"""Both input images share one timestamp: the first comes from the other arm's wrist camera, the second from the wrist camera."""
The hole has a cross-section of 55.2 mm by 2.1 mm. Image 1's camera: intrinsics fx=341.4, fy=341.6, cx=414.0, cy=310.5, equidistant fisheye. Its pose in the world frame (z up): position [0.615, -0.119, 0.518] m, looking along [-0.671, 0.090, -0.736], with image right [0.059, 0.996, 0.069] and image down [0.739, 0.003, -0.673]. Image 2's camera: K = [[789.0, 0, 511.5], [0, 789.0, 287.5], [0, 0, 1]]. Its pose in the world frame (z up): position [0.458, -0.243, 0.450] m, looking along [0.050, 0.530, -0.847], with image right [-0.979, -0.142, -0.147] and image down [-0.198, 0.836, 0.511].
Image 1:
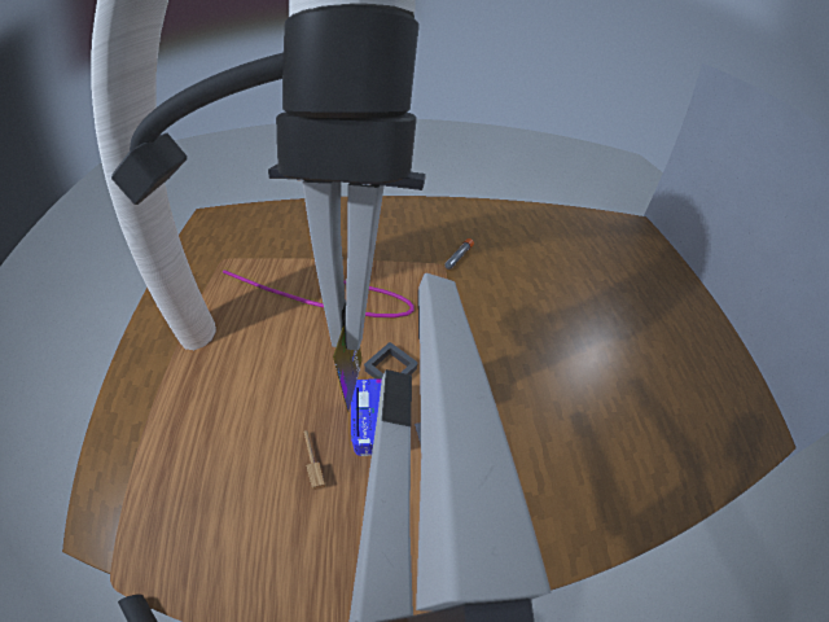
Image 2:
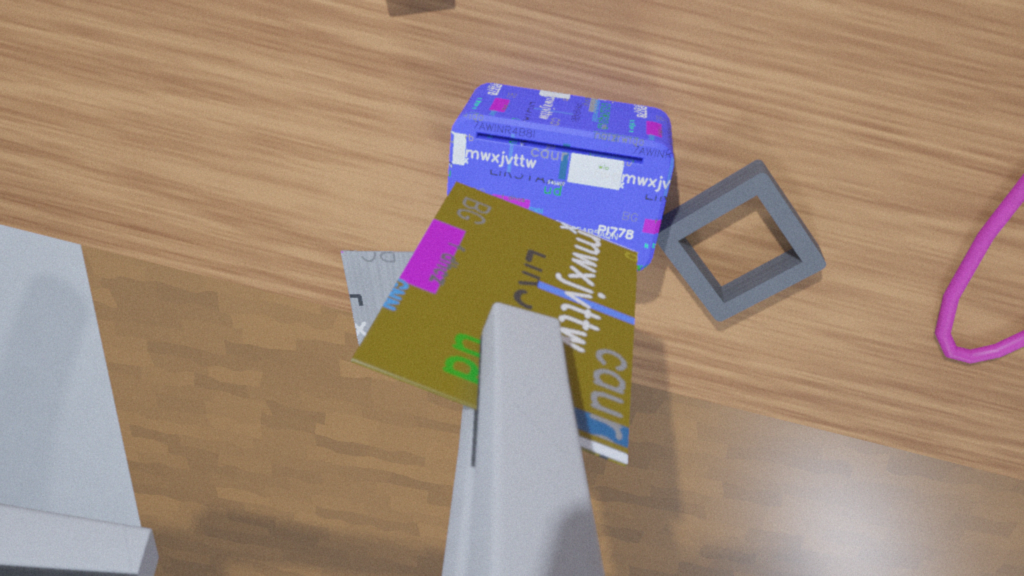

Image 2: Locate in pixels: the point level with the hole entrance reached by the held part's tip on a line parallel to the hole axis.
(563, 152)
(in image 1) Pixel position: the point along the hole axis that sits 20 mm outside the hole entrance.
(356, 401)
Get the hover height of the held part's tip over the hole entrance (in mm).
48.9 mm
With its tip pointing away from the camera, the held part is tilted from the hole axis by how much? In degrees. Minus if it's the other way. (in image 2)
1
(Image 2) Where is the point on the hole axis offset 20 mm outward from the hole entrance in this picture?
(552, 172)
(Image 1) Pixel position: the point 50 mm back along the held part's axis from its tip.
(349, 353)
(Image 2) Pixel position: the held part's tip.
(547, 217)
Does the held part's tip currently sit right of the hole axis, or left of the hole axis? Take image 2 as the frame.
Right
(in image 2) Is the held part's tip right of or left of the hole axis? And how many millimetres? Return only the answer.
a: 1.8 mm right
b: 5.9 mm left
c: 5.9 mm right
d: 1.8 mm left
a
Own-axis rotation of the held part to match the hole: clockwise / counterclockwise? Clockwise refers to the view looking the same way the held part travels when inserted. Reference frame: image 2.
Counterclockwise
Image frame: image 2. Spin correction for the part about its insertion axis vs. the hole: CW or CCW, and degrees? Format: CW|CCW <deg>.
CCW 13
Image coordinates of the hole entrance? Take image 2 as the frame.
(558, 148)
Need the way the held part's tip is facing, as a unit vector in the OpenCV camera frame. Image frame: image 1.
[-0.05, 0.66, 0.75]
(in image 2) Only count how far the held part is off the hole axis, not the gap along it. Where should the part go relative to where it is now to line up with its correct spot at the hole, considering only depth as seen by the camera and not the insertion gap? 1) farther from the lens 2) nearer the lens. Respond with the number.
2
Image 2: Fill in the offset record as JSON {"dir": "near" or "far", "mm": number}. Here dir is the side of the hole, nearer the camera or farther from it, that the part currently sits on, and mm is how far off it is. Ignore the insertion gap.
{"dir": "far", "mm": 1.0}
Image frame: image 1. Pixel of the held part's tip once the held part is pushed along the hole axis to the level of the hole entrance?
(358, 409)
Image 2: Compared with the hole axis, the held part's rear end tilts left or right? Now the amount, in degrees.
Left, 1°
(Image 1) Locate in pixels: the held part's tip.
(355, 385)
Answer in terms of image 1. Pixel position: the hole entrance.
(357, 410)
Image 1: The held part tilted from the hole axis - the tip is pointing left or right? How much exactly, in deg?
Right, 1°
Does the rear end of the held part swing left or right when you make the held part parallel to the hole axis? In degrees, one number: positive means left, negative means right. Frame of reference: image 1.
-1
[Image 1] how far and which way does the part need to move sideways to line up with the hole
1.4 mm left
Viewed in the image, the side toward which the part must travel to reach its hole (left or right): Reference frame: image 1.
Left
